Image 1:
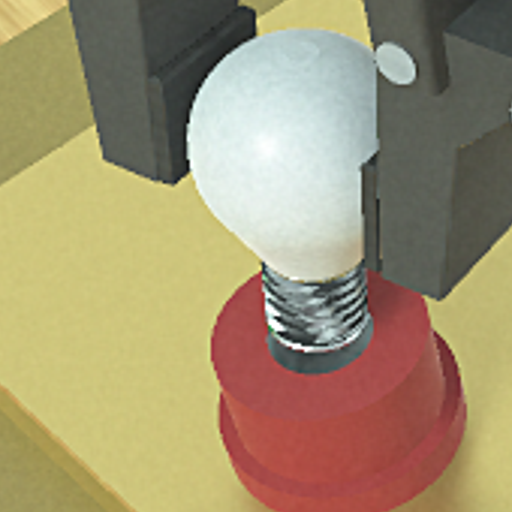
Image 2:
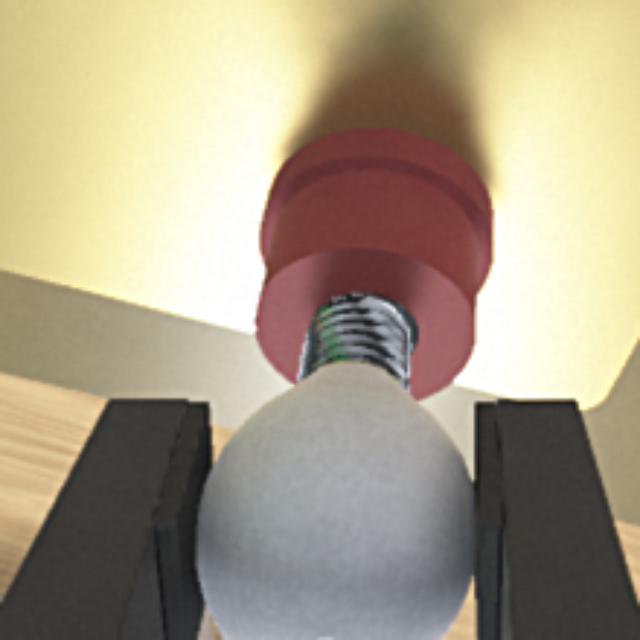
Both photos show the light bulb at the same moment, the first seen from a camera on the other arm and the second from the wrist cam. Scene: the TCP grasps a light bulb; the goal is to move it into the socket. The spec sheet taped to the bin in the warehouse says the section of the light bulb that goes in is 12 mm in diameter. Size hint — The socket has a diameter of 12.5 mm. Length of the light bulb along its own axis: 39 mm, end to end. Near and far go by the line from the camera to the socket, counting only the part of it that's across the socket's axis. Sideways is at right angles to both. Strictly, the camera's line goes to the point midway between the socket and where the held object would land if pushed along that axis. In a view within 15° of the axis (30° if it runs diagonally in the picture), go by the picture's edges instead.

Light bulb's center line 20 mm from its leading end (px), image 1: (310, 191)
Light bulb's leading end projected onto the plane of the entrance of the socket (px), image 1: (319, 326)
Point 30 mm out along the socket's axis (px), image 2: (331, 591)
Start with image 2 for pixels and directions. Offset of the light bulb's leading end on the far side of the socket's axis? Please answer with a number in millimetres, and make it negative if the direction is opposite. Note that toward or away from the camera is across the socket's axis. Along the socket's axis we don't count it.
-1
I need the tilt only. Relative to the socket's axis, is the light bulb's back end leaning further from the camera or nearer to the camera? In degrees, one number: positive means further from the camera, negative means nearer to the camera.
-11.0
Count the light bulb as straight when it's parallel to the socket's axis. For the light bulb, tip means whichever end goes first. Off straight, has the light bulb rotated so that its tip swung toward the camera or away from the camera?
Away from the camera
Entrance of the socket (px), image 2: (365, 331)
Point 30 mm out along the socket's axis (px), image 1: (268, 161)
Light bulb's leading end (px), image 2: (358, 335)
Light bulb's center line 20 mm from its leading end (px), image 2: (344, 469)
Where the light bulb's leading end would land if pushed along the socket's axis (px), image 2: (359, 327)
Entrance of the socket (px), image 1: (320, 332)
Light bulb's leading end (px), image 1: (317, 320)
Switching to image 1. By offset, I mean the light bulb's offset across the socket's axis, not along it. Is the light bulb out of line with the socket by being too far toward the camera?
No
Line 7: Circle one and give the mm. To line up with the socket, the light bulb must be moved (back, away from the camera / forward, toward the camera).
Forward, toward the camera, 1 mm
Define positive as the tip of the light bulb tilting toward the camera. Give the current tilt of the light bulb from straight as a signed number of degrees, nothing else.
5.5
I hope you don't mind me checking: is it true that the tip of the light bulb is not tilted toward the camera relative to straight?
No
